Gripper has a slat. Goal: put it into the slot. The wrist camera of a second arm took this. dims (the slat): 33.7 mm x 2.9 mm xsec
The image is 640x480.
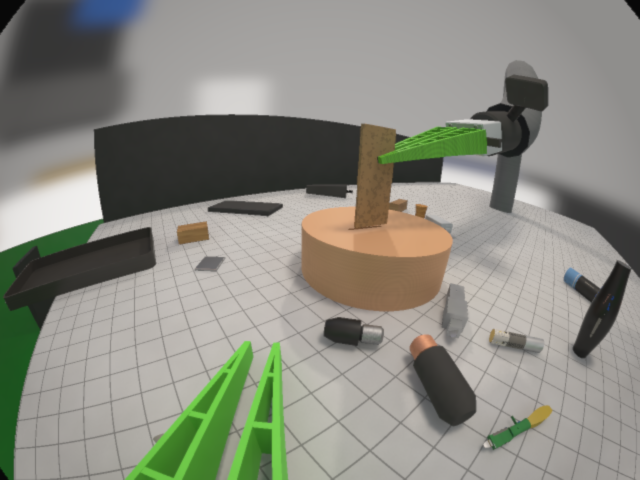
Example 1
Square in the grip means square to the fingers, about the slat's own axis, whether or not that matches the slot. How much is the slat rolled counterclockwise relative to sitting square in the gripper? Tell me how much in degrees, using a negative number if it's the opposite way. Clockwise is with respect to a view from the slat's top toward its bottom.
+4
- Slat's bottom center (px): (371, 225)
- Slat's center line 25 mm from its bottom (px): (374, 195)
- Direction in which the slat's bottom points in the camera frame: [-0.04, 0.91, 0.40]
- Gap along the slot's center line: 3.9 mm
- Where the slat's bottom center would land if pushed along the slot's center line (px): (370, 229)
